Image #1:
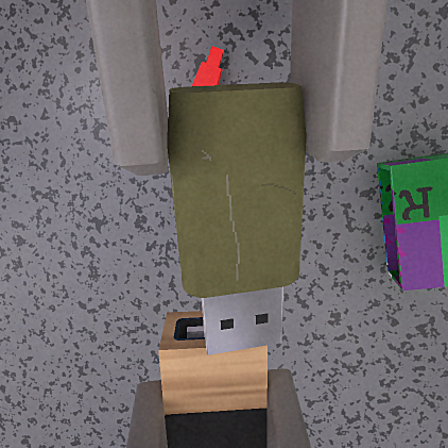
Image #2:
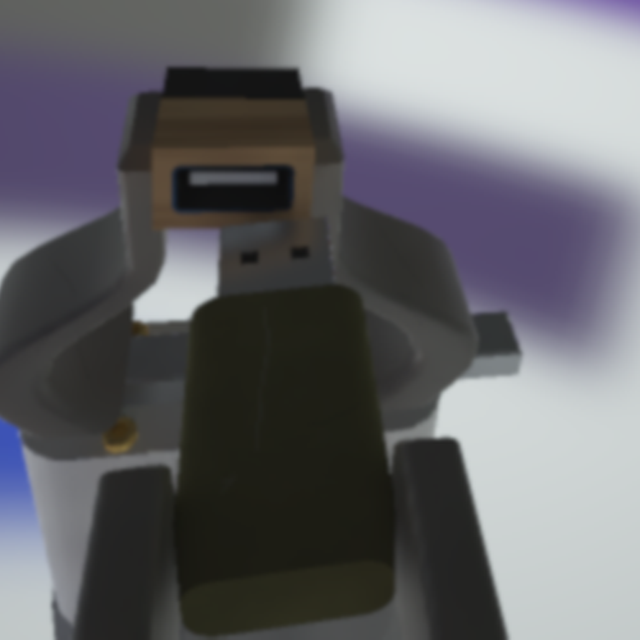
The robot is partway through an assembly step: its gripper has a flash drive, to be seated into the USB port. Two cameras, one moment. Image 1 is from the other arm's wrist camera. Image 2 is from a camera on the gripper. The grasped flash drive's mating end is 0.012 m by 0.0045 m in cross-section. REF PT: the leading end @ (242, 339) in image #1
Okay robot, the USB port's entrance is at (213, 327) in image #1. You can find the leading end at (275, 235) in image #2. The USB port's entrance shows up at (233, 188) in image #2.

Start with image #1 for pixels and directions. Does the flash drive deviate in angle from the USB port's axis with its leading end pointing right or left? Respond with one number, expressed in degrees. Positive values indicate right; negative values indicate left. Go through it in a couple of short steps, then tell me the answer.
Leading end at (242, 339)
30 mm back along its center line: (237, 160)
If it were straight, that would be at (239, 154)
The difference has a component of 3.9 px left
At about 7.49 px/mm, that's 3.9 / 7.49 = 0.5 mm
Its back end leans asin(0.5 / 30) = 1° that way, so its leading end points right
Answer: 1

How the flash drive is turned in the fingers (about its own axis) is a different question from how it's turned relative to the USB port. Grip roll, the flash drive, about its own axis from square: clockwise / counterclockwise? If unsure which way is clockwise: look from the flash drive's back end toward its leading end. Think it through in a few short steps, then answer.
Across its leading end, its midline runs from (205, 345) to (278, 333)
Square in the fingers, that would run from (205, 343) to (278, 334)
So it's rolled about 2° counterclockwise
Answer: Counterclockwise

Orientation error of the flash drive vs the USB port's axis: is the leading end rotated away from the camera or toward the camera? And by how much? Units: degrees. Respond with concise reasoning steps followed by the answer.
Leading end at (242, 339)
30 mm back along its center line: (237, 160)
If it were straight, that would be at (239, 154)
The difference has a component of 5.0 px toward the camera
At about 1.32 px/mm, that's 5.0 / 1.32 = 3.8 mm
Its back end leans asin(3.8 / 30) = 7° that way, so its leading end points away from the camera
Answer: 7 degrees away

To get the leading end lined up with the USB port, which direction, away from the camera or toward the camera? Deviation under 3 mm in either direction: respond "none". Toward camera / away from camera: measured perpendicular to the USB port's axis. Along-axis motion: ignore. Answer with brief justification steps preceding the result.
Image #1: leading end at (242, 339), USB port at (213, 327)
Image #2: leading end at (275, 235), USB port at (233, 188)
Let g be the gap along the axis, d the offset away from image #1's camera, and s the offset to the right in image #1
s ≈ 4.8 mm
In image #1 it looks -2.1 mm out along the axis: 0.8 g + 0.59 d - 0.03 s = -2.1
In image #2 it looks 5.4 mm out along the axis: 0.5 g - 0.86 d + 0.04 s = 5.4
Solving: g = 1.4 mm, d = -5.2 mm
Answer: Away

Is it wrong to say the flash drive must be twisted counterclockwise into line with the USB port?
Yes

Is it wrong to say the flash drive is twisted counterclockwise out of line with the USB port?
No
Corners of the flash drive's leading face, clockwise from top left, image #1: (204, 334), (274, 323), (282, 343), (206, 356)
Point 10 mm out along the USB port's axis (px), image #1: (211, 276)
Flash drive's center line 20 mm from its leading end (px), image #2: (280, 381)
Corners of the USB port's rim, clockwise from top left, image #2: (175, 168), (291, 167), (289, 208), (175, 210)
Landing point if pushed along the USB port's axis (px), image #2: (274, 228)
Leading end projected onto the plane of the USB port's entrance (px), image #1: (242, 346)

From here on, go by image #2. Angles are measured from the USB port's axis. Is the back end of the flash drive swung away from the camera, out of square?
Yes

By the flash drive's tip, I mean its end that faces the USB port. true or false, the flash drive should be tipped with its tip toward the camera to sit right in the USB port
false

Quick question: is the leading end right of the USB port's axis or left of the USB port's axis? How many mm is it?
4.3 mm right

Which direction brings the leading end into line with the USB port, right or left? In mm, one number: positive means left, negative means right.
4.3
